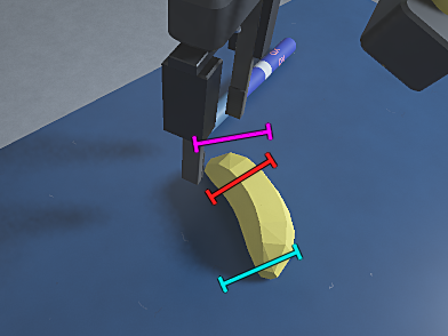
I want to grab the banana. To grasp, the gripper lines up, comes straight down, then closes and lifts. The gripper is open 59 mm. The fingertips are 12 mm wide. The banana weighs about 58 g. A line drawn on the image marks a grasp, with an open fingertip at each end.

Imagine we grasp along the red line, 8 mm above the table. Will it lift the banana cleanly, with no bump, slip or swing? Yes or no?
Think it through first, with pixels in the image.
Open fingertips: [211, 197] and [271, 160]
Way in: clear.
The fingers overlap it by 23 mm from their tips.
Width at the pads: 35 mm
Once gripped, the pads press on it about 5° from head-on.
Weight: about 58 g
Center of mass: [252, 203], 25 mm horizontally from the middle of where it's gripped
The pads can hold that.
Answer: Yes
